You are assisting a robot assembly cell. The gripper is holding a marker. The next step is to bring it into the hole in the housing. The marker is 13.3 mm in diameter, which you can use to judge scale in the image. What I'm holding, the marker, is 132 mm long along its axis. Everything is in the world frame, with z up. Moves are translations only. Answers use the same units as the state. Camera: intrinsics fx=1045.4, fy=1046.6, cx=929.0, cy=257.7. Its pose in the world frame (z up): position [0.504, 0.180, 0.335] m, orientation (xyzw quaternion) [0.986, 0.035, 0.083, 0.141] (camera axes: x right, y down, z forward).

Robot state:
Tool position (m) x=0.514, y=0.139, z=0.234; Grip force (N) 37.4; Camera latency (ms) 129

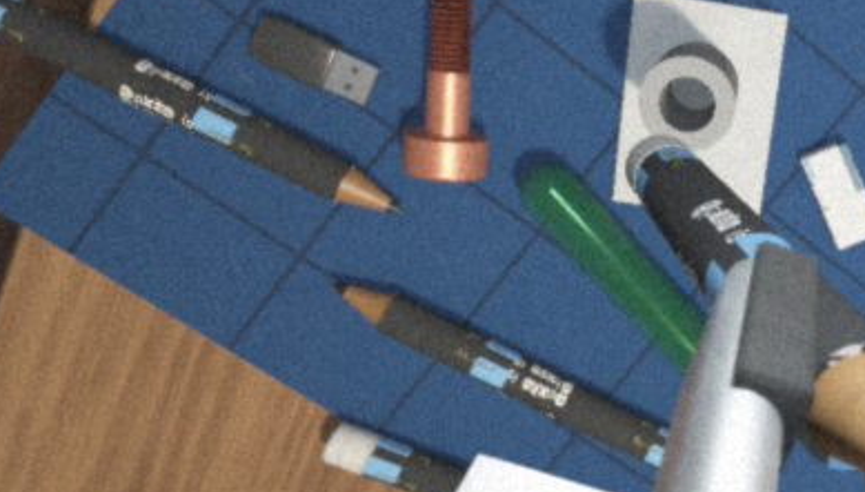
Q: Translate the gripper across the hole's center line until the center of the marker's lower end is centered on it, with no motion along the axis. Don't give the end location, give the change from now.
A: x=0.000, y=0.000, z=0.000
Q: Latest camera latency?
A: 129 ms
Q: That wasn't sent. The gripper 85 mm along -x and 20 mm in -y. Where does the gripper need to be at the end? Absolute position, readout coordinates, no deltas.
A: x=0.429, y=0.119, z=0.234
